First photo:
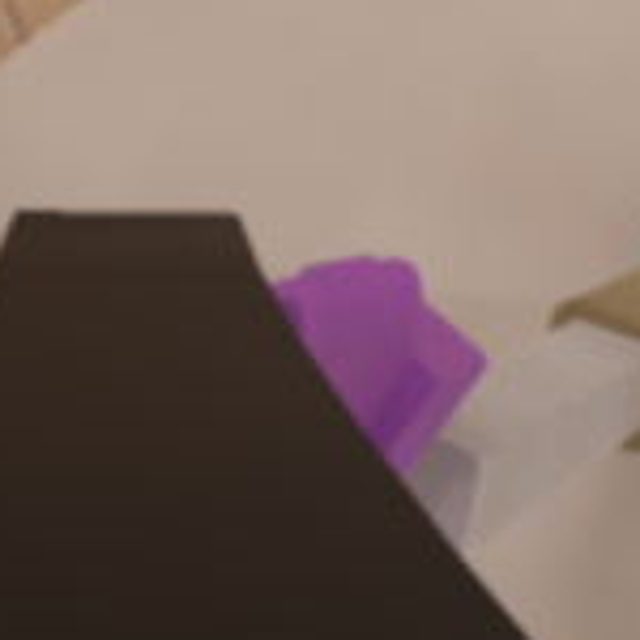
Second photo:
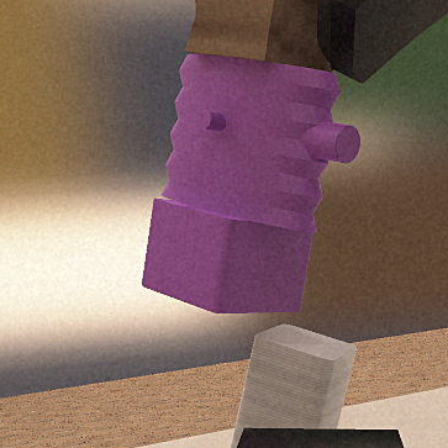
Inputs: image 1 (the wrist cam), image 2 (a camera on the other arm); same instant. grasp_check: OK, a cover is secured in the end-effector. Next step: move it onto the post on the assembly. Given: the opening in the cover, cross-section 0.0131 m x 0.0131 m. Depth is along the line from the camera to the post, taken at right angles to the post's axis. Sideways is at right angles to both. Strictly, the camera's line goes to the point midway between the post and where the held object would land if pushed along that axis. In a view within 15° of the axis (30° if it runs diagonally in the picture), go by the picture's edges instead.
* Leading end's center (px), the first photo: (382, 365)
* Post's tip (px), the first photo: (416, 488)
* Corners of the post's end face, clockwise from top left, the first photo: (375, 411), (483, 456), (459, 568), (354, 518)
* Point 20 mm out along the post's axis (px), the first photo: (315, 549)
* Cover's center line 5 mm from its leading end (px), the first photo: (360, 373)
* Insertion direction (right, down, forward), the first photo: [0.61, -0.05, 0.79]
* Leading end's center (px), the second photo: (221, 299)
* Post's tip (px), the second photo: (307, 341)
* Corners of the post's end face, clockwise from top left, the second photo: (252, 335), (284, 323), (359, 346), (332, 361)
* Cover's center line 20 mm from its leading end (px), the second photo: (243, 157)
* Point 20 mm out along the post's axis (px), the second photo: (339, 204)
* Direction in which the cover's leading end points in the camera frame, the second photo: [-0.17, 0.97, 0.16]
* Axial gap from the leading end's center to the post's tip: 3.3 mm
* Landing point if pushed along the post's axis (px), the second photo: (216, 321)
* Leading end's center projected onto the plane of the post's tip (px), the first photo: (398, 358)
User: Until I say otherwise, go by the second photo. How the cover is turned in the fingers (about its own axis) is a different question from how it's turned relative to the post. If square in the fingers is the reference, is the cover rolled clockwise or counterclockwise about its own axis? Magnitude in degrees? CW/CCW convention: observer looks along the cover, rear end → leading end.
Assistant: Clockwise, 23°
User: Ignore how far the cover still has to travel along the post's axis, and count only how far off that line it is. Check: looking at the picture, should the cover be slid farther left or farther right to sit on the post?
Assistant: Farther right
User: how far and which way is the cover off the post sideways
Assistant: 13.2 mm left
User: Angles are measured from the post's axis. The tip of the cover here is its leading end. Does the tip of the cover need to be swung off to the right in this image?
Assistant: No.
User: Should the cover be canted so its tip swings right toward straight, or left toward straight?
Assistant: Left
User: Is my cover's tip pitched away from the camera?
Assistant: No.
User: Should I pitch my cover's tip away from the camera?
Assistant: Yes.
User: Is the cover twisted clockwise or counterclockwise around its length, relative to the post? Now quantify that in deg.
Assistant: Clockwise, 23°
